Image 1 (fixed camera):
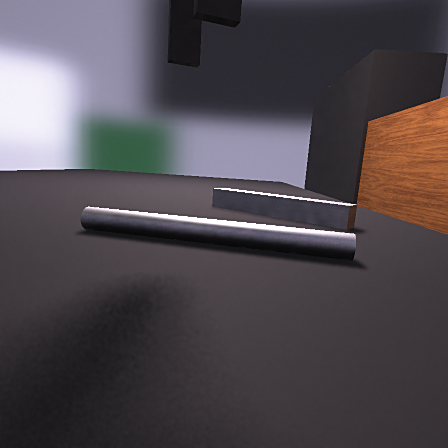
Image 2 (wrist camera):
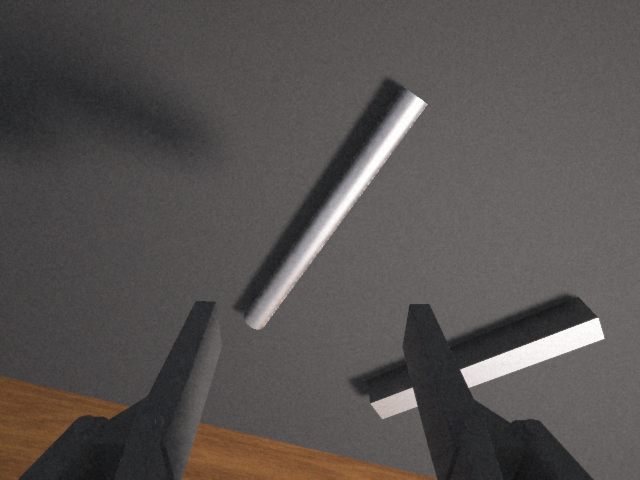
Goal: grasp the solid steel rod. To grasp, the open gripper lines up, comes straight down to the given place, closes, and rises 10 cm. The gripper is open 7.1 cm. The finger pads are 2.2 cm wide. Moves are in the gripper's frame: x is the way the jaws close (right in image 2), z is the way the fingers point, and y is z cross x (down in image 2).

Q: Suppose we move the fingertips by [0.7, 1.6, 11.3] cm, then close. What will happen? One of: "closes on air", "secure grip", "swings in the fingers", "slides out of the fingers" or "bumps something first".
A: slides out of the fingers

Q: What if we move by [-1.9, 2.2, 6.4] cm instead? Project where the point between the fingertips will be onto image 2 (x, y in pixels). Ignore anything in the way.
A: [278, 276]

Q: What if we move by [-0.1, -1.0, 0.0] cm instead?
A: [311, 304]

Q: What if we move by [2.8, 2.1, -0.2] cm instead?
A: [382, 369]

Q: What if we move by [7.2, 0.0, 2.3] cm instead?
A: [478, 291]

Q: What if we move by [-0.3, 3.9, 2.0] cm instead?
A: [305, 359]

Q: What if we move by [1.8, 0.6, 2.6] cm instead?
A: [352, 296]

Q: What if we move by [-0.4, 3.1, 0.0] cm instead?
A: [301, 382]

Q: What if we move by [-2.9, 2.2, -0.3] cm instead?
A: [240, 372]
